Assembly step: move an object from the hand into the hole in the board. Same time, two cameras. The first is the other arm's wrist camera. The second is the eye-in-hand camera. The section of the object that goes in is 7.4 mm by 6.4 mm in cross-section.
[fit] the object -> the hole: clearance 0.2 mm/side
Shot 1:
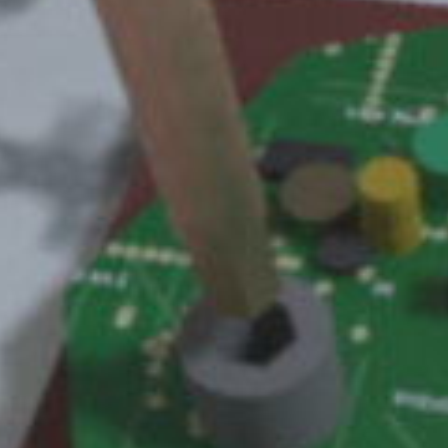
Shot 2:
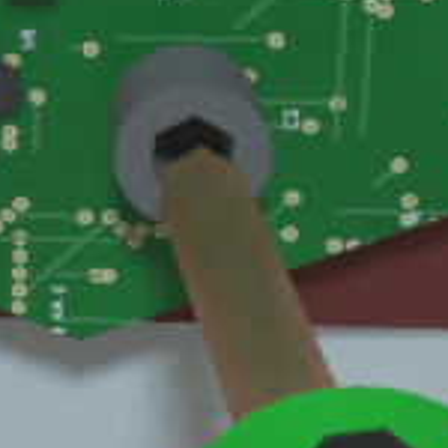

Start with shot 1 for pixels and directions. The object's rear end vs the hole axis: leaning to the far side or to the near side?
Near side
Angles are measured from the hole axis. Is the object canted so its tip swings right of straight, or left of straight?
Right
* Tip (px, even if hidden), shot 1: (241, 288)
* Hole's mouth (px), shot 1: (253, 332)
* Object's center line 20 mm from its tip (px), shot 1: (192, 130)
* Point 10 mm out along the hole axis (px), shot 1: (234, 255)
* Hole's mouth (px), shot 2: (192, 157)
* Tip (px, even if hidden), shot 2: (199, 185)
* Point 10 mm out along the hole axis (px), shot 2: (202, 205)
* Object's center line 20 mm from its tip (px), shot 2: (241, 293)
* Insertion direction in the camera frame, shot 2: [0.06, -0.32, 0.94]
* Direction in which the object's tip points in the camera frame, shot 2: [-0.02, -0.32, 0.95]
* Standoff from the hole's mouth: 6 mm
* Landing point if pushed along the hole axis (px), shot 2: (193, 158)
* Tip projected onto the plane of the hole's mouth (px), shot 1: (253, 332)
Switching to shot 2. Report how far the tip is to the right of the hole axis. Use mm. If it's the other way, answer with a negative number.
0
